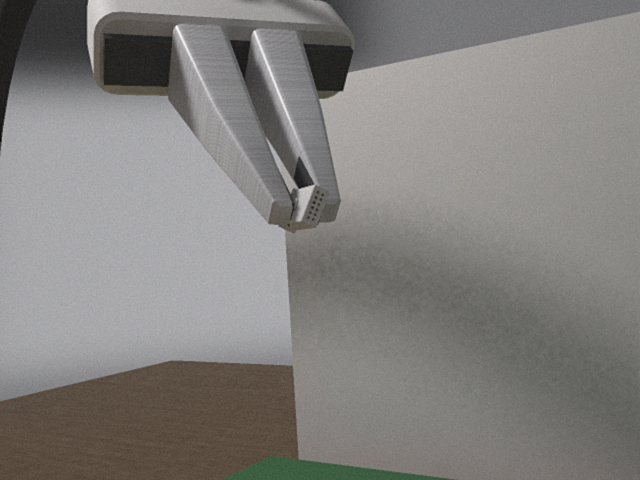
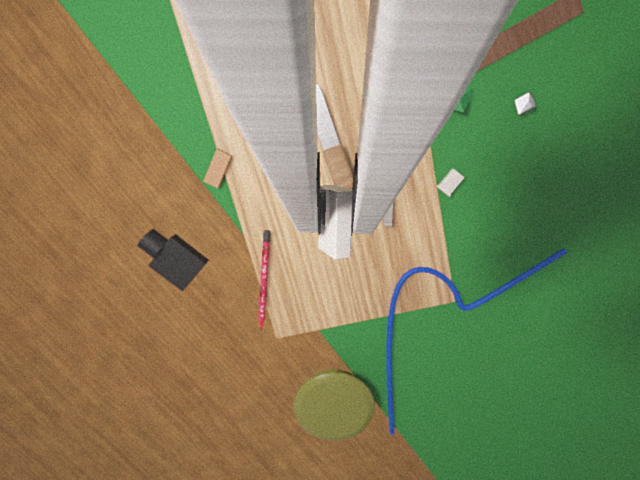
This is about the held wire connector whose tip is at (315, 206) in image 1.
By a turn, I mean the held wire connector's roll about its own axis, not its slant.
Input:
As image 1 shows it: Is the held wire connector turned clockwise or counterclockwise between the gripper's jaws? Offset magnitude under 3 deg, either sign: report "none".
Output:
clockwise
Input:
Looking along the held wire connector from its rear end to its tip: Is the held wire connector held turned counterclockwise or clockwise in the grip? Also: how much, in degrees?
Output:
counterclockwise, 26 deg
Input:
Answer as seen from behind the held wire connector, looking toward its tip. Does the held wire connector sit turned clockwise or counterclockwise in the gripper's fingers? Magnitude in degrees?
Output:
counterclockwise, 26 deg
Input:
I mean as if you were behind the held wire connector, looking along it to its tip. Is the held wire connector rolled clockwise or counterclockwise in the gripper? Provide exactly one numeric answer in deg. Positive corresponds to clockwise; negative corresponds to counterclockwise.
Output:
-26
